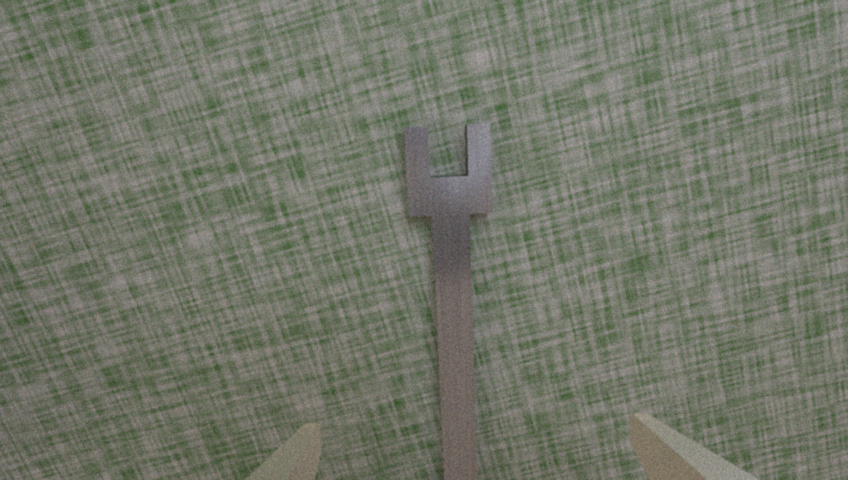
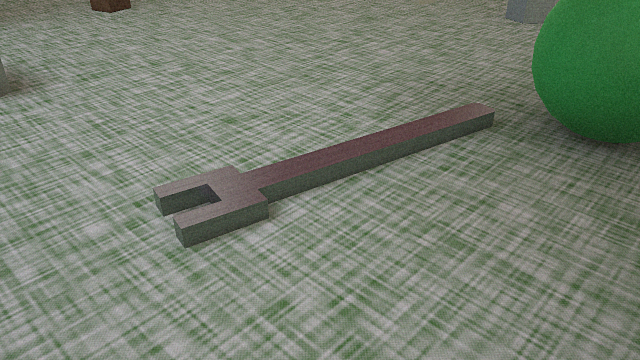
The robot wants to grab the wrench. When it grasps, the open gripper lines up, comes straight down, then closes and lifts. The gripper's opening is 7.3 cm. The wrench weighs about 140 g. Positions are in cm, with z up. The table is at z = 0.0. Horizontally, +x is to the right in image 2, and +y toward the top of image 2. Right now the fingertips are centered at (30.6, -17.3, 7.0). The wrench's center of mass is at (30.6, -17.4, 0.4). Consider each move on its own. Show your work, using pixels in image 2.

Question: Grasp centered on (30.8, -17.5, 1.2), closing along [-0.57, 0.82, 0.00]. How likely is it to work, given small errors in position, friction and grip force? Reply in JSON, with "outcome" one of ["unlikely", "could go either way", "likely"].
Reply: Open fingertips: (295, 112) and (411, 181)
Their height above the table: 1.2 cm
Way in: clear.
Between the pads: nothing. They close 0.5 cm short of it.
Answer: {"outcome": "unlikely"}

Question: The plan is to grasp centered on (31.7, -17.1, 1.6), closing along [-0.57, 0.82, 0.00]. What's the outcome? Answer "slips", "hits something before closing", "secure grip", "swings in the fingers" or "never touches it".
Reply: Open fingertips: (316, 101) and (437, 166)
Their height above the table: 1.6 cm
Way in: clear.
Between the pads: nothing. They close 0.8 cm short of it.
Answer: never touches it
